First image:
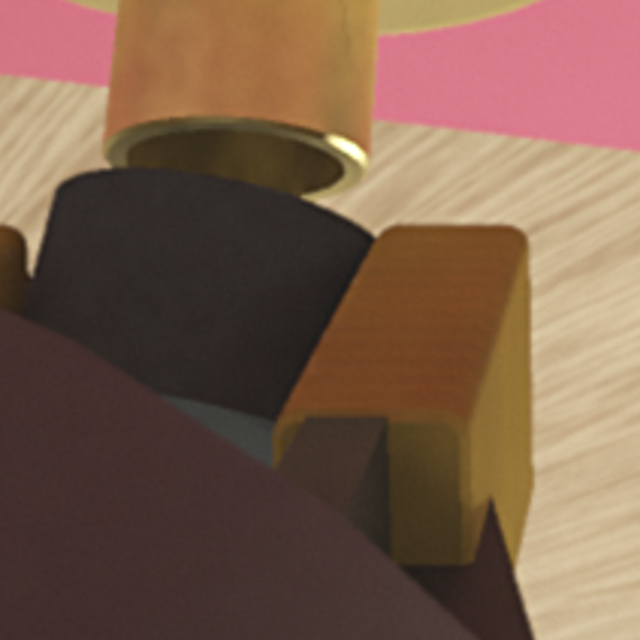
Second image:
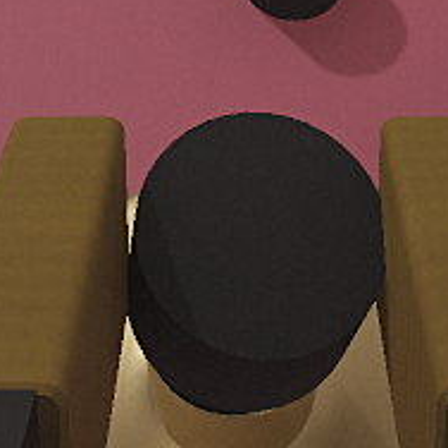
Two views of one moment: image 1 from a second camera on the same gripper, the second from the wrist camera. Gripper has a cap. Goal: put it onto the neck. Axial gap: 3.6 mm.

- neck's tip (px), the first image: (236, 165)
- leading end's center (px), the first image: (223, 224)
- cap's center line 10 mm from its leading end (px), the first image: (189, 368)
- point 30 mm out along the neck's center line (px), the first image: (195, 621)
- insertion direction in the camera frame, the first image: [0.00, -0.92, 0.40]
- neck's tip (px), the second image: (232, 323)
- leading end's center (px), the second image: (241, 289)
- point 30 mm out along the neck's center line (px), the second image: (227, 182)
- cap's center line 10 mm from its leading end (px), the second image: (256, 247)
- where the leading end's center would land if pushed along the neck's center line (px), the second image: (241, 304)
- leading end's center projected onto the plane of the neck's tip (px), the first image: (228, 174)

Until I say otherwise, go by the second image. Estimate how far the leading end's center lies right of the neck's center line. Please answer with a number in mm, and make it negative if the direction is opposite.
1.0

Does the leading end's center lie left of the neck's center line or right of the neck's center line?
right

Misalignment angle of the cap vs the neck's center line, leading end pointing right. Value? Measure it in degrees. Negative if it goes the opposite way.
-8

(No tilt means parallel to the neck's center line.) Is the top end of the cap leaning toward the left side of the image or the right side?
Right side

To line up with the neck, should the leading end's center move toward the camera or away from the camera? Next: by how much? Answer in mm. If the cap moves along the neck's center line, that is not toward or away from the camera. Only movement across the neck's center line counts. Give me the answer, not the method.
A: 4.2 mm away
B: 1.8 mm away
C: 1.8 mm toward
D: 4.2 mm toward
C

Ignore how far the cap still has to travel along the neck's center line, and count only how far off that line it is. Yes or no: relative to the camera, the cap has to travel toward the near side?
Yes

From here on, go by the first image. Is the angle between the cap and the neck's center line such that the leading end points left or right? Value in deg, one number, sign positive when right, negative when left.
8

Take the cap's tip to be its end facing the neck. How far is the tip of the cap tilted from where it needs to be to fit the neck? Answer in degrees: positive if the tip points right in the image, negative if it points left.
+8°
